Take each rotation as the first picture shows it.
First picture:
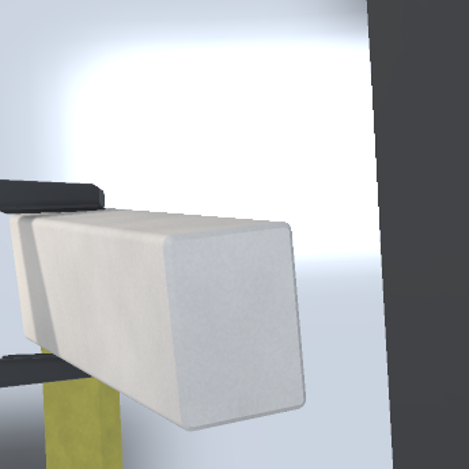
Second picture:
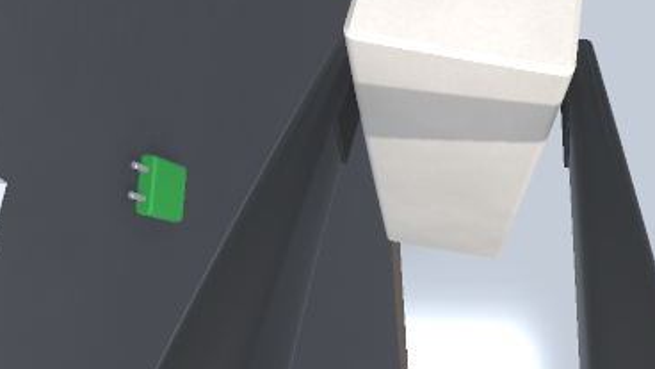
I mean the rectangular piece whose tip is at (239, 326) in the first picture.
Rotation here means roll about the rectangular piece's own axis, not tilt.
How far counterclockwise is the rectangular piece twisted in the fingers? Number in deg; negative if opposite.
6.8

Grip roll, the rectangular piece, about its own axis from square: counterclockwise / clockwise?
counterclockwise
